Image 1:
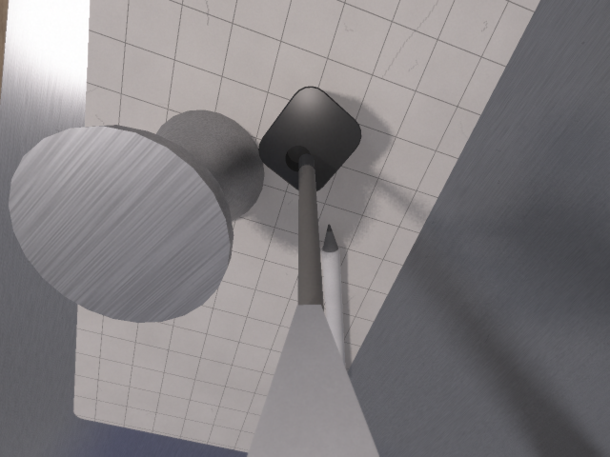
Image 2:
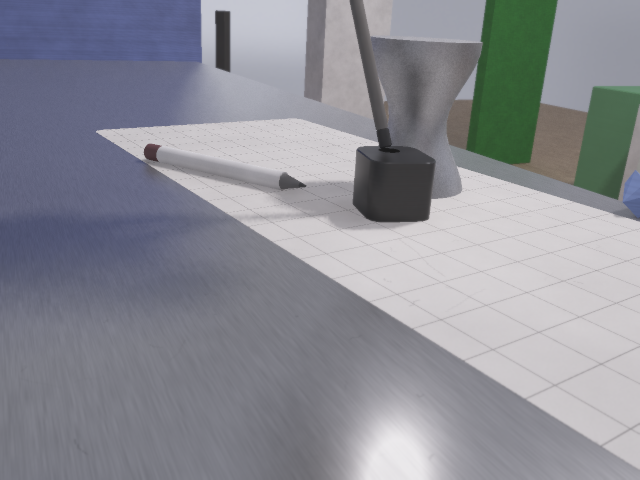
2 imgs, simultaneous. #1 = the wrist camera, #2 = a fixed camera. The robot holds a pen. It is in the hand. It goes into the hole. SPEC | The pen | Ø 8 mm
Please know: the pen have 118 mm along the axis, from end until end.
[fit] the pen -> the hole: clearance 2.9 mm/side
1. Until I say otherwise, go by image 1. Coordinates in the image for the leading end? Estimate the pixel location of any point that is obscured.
(306, 159)
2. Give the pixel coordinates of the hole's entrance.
(298, 158)
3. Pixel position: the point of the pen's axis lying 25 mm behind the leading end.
(307, 187)
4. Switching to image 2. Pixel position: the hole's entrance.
(389, 150)
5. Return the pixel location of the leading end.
(386, 147)
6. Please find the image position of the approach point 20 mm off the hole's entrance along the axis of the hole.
(392, 118)
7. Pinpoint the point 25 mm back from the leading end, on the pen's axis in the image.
(377, 107)
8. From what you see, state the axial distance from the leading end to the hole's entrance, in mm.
2.5
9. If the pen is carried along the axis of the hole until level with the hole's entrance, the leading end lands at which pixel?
(385, 151)
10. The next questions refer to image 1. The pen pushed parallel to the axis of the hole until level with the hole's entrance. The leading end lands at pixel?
(306, 158)
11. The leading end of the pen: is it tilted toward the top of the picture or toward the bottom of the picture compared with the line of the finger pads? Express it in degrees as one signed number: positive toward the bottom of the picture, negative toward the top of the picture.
-19
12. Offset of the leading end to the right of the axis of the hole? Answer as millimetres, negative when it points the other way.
4.2
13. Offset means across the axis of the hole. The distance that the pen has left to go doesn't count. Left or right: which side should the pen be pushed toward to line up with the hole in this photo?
left
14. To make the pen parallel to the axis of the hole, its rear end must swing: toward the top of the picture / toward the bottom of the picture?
Up
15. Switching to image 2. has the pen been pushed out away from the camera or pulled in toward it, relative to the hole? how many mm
pulled in toward the camera, 3.6 mm
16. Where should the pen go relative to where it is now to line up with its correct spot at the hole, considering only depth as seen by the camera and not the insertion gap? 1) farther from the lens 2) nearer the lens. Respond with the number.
1
